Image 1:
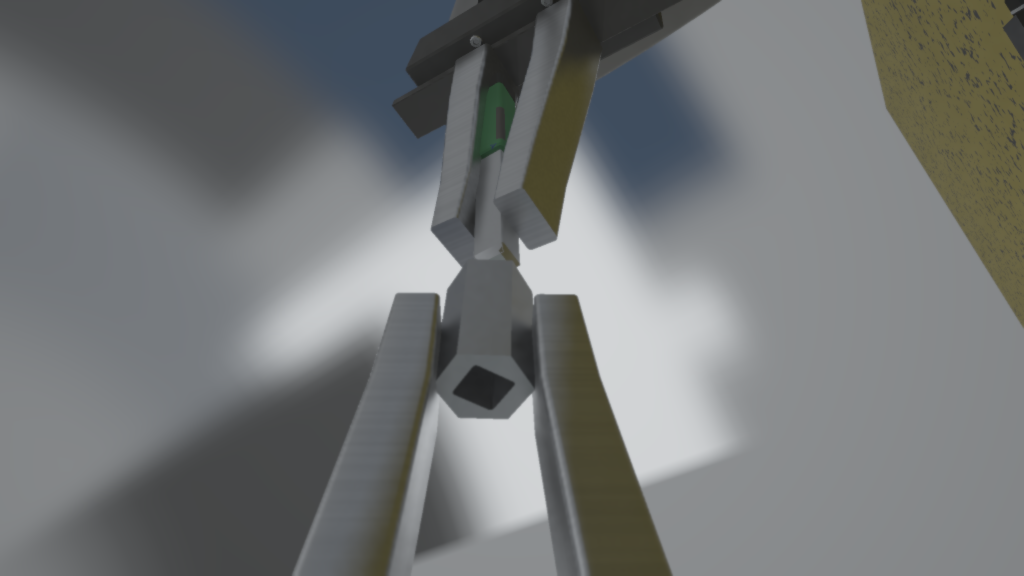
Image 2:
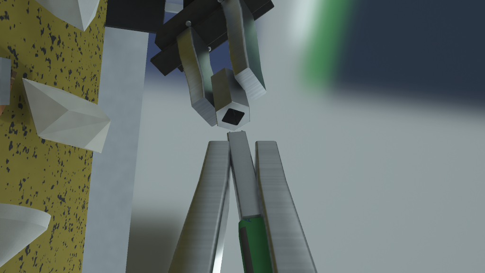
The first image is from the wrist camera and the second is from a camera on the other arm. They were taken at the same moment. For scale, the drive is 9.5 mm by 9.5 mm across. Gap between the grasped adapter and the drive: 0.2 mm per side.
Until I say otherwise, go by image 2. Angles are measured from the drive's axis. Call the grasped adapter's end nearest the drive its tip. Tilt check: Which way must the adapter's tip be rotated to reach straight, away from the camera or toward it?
The tip must be rotated 4° toward the camera.
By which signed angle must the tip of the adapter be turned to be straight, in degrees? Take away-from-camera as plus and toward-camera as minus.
-4°
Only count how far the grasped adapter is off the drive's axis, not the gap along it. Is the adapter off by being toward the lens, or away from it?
Toward the lens, 3.0 mm.
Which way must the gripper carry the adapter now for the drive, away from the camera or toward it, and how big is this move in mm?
Away from the camera, 3.0 mm.
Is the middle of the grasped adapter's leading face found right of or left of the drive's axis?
right
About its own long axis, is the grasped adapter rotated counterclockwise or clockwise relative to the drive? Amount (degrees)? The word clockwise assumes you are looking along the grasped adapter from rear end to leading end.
counterclockwise, 27 deg
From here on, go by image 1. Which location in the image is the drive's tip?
(497, 265)
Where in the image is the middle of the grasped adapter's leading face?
(489, 289)
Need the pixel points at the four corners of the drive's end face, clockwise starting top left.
(476, 261), (501, 249), (517, 268), (492, 280)
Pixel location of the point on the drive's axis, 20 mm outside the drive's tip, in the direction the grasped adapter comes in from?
(497, 316)
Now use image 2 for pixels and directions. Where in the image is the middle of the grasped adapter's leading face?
(233, 117)
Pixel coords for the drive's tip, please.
(235, 136)
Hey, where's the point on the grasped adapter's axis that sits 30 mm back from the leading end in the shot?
(227, 85)
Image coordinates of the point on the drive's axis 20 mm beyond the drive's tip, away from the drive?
(231, 114)
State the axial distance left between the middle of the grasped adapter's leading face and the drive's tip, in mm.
13.0 mm
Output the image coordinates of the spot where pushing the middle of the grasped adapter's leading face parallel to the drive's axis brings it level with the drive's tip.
(236, 131)
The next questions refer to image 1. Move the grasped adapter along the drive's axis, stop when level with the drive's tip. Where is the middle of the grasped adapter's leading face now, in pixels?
(490, 257)
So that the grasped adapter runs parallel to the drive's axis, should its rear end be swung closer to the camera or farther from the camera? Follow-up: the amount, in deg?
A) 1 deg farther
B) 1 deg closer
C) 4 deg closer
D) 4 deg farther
D
